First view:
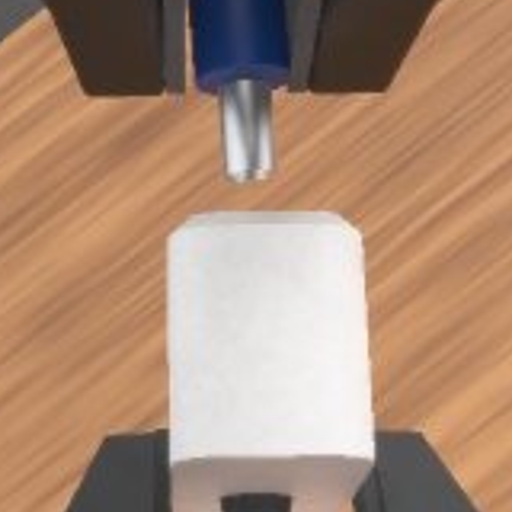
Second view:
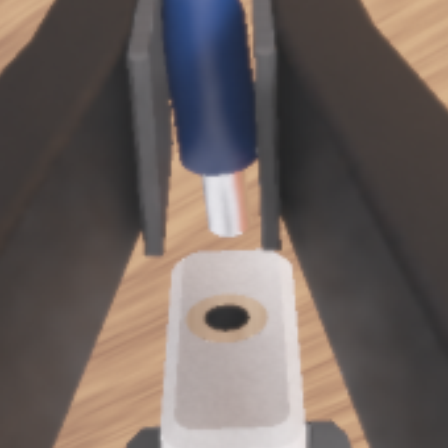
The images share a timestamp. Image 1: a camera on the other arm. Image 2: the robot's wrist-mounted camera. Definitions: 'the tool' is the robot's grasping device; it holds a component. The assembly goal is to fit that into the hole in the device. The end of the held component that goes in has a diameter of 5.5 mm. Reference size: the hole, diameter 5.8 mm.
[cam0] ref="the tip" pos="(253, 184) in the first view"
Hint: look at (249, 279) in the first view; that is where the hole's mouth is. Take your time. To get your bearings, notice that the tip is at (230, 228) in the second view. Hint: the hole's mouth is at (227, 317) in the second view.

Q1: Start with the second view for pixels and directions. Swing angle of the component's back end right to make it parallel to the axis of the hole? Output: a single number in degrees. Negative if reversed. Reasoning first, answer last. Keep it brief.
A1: Tip at (230, 228)
30 mm back along its center line: (201, 12)
If it were straight, that would be at (219, 5)
The difference has a component of 17.6 px left
At about 8.68 px/mm, that's 17.6 / 8.68 = 2.0 mm
Its back end leans asin(2.0 / 30) = 4° that way, so its tip points right
Answer: 4
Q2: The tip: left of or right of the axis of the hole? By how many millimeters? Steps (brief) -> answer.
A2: Tip at (230, 228), hole at (227, 317)
Gap along the axis ≈ 10.8 mm
Pushed straight in, it lands at (234, 300)
Its miss has a component of 8.1 px right
Scale that way ≈ 7.85 px/mm
Offset = 8.1 / 7.85 = 1.0 mm
Answer: 1.0 mm right
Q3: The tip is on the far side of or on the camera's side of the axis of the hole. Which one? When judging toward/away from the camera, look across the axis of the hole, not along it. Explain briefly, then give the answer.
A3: The second view: tip at (230, 228), hole at (227, 317)
The first view: tip at (253, 184), hole at (249, 279)
Let g be the gap along the axis, d the offset away from the second view's camera, and s the offset to the right in the second view
s ≈ 1.0 mm
In the second view it looks 11.0 mm out along the axis: 0.82 g + 0.58 d = 11.0
In the first view it looks 9.3 mm out along the axis: 0.96 g - 0.27 d - 0.02 s = 9.3
Solving: g = 10.8 mm, d = 3.7 mm
Answer: far side
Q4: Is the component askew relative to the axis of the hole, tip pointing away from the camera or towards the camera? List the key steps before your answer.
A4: If it were straight, the component would be seen about 59° from end-on
It's seen about 56° from end-on
Its back end leans 59 - 56 = 3° towards the camera, so its tip points away from the camera
Answer: away
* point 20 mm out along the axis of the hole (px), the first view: (243, 84)
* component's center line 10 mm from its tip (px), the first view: (244, 90)
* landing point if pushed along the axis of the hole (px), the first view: (257, 289)
